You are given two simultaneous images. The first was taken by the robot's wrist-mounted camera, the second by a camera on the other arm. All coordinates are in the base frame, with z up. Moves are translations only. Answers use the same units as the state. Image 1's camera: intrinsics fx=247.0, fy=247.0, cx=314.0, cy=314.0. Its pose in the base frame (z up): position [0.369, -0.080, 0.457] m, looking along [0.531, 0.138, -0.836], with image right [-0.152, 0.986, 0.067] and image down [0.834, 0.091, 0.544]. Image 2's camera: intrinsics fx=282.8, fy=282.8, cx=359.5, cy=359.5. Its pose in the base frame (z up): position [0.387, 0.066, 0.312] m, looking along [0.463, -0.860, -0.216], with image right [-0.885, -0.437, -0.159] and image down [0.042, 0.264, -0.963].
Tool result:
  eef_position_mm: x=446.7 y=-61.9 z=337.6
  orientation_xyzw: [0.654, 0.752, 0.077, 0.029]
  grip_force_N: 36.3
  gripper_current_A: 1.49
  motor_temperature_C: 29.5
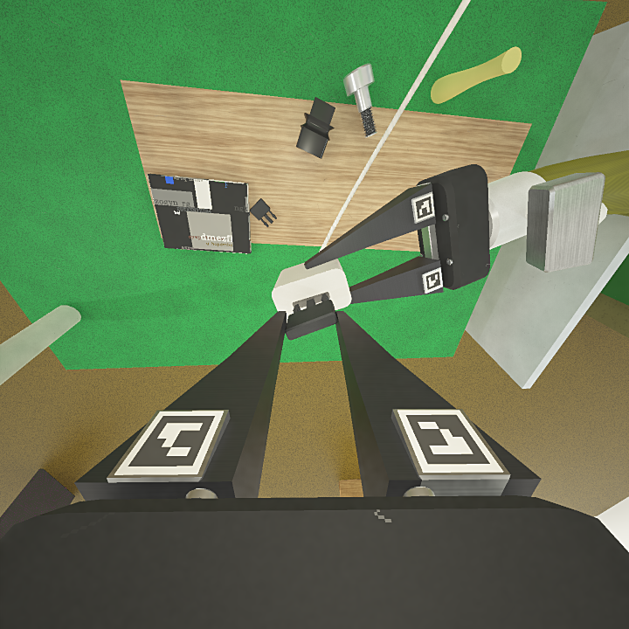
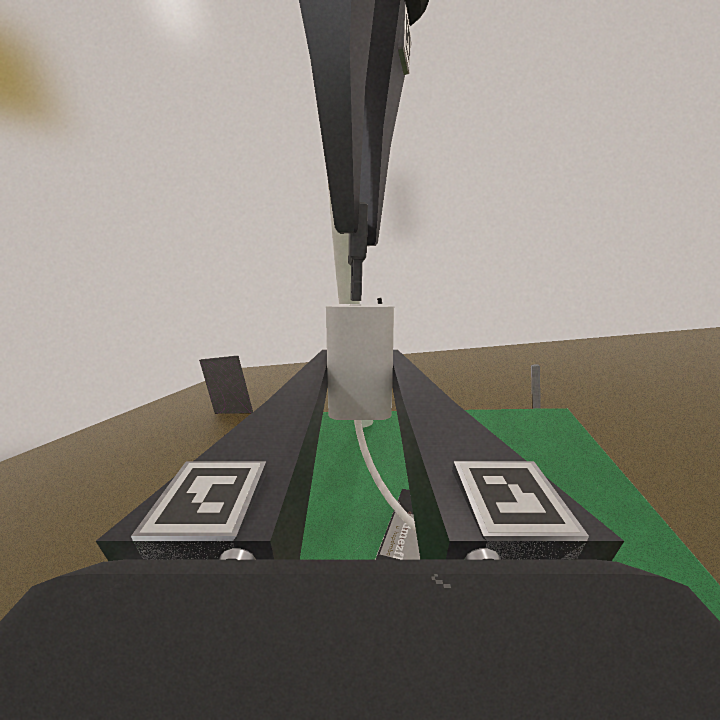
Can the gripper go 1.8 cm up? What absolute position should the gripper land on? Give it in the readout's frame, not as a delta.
x=446.7 y=-61.9 z=355.6

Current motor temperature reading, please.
29.5 C
